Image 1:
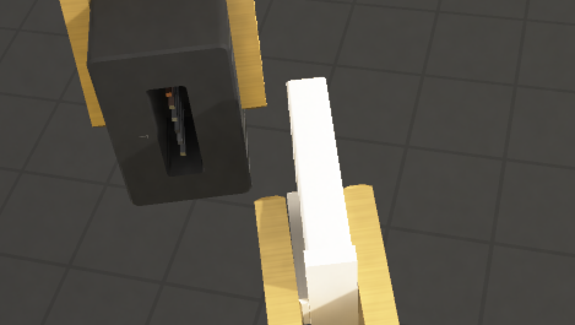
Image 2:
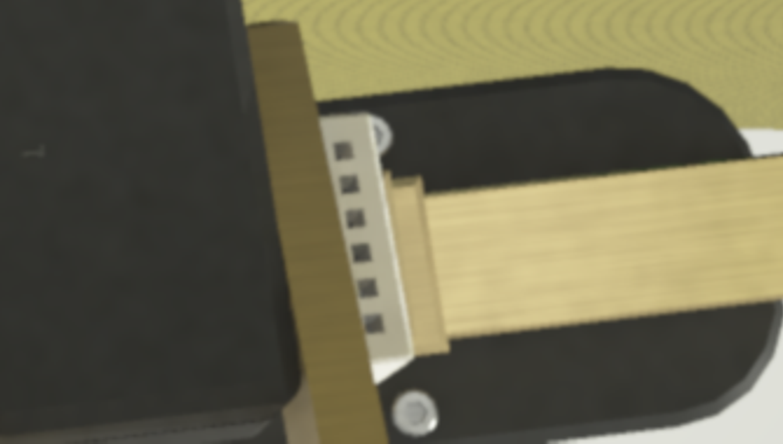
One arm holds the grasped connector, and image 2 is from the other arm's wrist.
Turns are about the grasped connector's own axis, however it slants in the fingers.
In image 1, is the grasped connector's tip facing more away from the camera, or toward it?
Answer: Away
